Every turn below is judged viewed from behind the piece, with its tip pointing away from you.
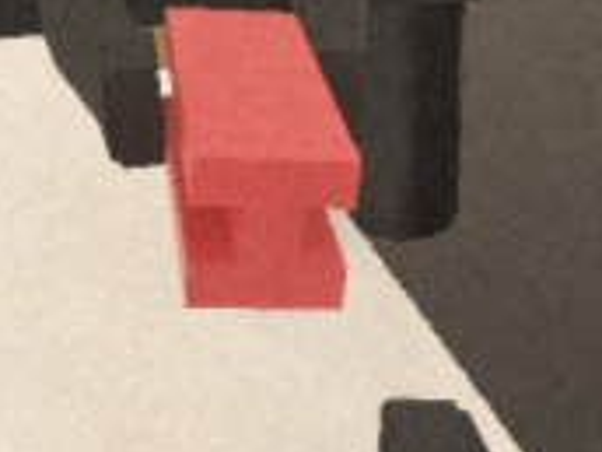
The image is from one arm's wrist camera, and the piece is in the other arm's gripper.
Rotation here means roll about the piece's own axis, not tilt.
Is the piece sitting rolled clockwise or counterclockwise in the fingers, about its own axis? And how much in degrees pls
Counterclockwise, 7.2°

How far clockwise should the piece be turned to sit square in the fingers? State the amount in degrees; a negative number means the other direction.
7.2

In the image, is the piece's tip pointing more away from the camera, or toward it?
Toward
